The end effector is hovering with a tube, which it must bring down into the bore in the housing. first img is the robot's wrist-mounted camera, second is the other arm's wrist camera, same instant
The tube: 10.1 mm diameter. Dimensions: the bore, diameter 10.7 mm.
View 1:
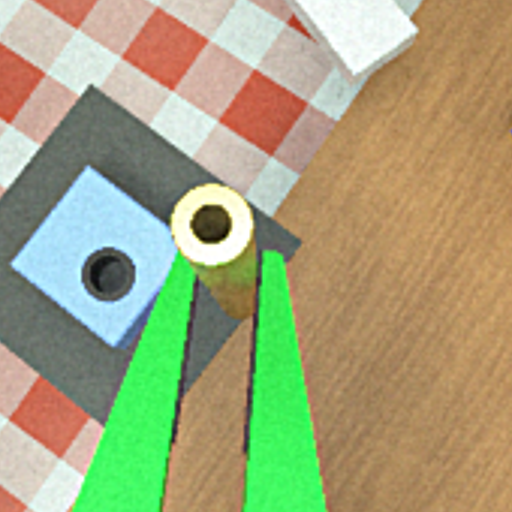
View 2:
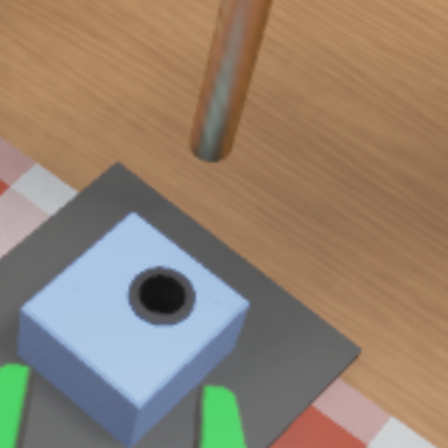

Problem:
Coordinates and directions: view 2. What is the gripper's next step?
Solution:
Shift the tube 2 mm left and 37 mm to the near side. Then guide it straight in.

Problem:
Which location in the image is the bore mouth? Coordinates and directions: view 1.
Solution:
(108, 274)

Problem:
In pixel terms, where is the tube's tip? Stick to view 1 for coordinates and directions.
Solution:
(240, 300)

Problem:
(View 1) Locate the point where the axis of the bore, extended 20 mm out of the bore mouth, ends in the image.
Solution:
(93, 265)

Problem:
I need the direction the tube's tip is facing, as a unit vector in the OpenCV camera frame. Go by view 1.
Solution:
[0.10, 0.11, 0.99]

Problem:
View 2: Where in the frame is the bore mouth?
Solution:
(162, 294)

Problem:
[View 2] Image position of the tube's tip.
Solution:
(210, 144)

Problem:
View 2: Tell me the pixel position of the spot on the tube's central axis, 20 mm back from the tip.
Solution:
(225, 84)

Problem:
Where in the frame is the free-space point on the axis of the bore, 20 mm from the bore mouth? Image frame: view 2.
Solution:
(174, 242)

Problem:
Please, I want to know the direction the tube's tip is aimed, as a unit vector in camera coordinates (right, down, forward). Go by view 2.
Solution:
[-0.05, 0.46, 0.89]

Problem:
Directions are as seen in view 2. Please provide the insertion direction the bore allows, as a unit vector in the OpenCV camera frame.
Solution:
[-0.05, 0.46, 0.89]

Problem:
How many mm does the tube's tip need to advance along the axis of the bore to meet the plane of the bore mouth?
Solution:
9 mm

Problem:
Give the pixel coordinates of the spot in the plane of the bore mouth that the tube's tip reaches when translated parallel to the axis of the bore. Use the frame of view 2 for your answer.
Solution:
(204, 169)

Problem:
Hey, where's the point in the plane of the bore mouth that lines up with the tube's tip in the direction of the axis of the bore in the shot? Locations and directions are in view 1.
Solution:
(241, 303)

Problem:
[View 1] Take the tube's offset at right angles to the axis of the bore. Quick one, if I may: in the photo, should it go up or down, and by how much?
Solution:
Up, 8 mm

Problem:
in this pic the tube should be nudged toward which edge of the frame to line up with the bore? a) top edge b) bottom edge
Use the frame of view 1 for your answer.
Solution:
a
